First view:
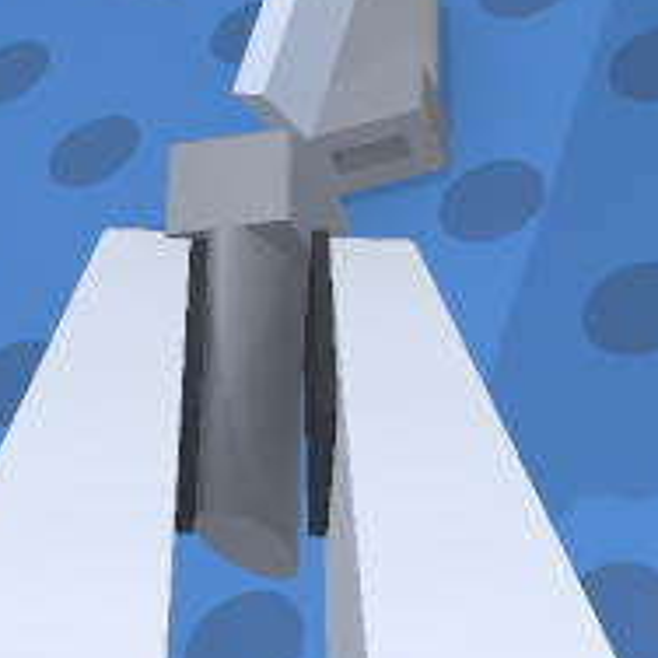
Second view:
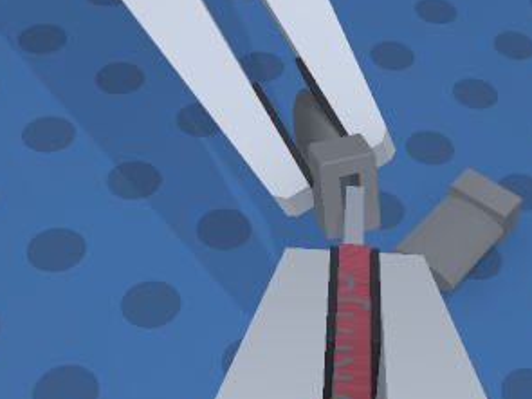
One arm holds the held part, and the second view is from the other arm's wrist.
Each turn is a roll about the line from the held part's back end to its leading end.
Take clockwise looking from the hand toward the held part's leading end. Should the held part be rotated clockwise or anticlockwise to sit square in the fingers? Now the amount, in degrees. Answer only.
21 degrees clockwise
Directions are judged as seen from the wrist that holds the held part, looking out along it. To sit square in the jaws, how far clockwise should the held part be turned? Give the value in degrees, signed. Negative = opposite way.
+21
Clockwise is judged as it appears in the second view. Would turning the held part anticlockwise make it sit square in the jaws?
Yes
